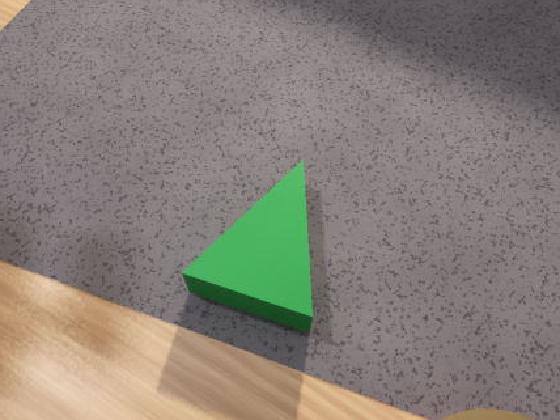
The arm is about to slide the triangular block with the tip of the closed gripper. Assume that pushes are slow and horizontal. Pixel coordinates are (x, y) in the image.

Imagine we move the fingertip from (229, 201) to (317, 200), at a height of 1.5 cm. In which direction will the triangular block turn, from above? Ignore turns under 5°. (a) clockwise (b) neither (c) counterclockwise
a
